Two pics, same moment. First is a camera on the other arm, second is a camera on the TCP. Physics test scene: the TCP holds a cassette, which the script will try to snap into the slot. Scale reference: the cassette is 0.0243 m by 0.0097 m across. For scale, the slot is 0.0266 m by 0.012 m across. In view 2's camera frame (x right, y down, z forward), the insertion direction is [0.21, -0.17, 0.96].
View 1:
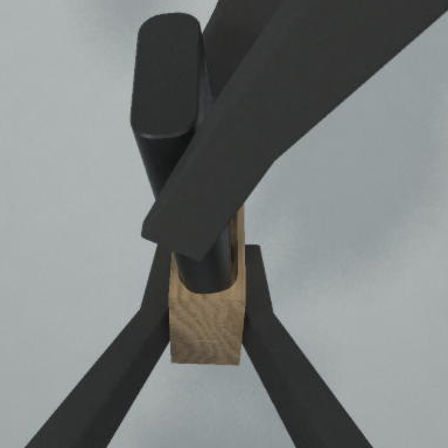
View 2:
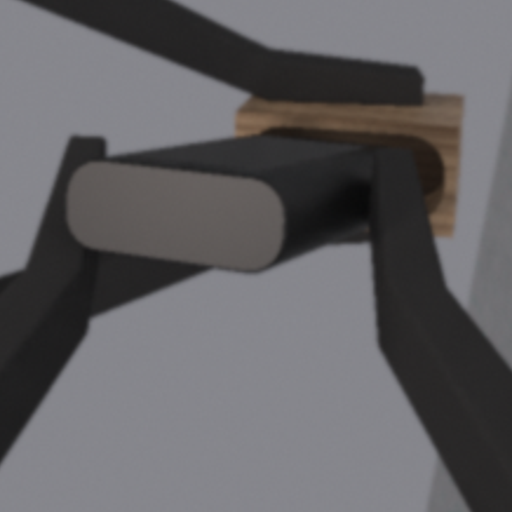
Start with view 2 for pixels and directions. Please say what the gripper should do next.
Swing the cassette's back end 11 degrees right and 8 degrees down in the image, pivoting on its tip. Move the cassette 2 mm right. Then guide it straight in.

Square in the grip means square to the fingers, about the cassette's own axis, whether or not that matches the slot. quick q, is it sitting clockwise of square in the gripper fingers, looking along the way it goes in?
yes

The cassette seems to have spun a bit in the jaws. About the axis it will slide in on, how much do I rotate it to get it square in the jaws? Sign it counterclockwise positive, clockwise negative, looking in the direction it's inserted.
2°

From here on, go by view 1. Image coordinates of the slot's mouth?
(208, 241)

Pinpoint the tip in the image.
(207, 239)

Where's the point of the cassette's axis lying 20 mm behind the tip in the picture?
(193, 183)

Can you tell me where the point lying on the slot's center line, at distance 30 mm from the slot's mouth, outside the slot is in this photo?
(212, 128)

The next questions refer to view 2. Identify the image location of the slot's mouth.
(343, 174)

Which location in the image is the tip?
(322, 175)

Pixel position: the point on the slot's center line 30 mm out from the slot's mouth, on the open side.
(314, 235)

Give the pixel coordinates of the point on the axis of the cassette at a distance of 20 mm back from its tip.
(269, 189)

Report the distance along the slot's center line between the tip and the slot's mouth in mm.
3 mm

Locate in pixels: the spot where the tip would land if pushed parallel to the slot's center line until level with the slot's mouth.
(325, 170)

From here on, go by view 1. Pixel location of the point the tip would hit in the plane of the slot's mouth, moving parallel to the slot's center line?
(206, 250)
